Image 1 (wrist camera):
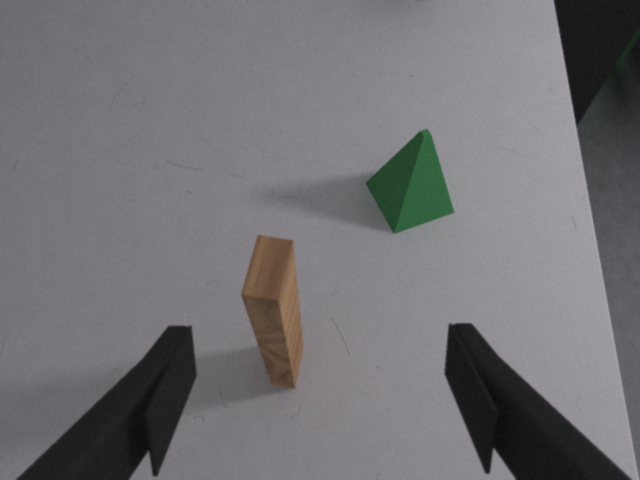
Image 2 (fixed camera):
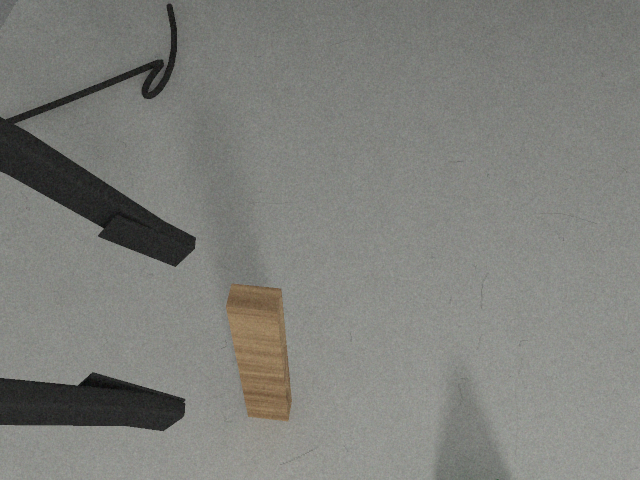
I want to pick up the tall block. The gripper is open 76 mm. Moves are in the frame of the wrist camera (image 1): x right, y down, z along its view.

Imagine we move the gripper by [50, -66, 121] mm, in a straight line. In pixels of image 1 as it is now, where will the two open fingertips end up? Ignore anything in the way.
[342, 180] and [482, 179]

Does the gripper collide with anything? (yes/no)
yes
